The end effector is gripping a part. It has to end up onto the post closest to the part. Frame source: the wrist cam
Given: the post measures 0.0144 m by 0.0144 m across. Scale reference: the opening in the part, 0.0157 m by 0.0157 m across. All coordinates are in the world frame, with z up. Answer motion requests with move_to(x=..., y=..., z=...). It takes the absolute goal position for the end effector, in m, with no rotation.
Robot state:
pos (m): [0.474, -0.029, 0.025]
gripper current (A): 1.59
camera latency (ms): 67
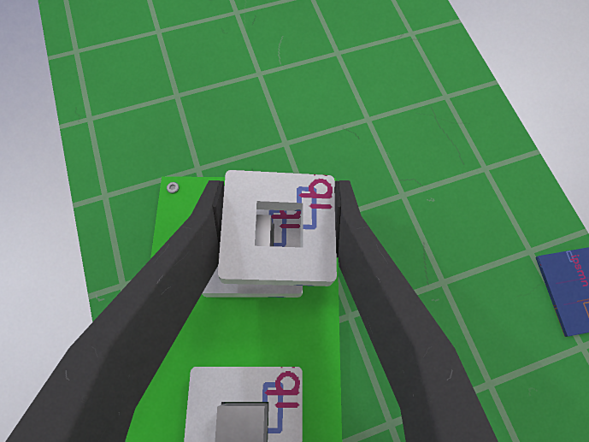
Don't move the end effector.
move_to(x=0.474, y=-0.029, z=0.025)
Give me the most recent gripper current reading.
1.59 A
